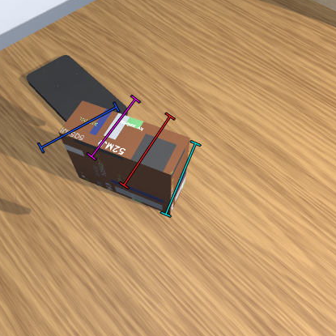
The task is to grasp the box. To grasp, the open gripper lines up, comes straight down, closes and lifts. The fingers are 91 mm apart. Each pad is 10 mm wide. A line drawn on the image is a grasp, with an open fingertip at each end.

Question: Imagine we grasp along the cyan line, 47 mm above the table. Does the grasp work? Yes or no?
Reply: Yes
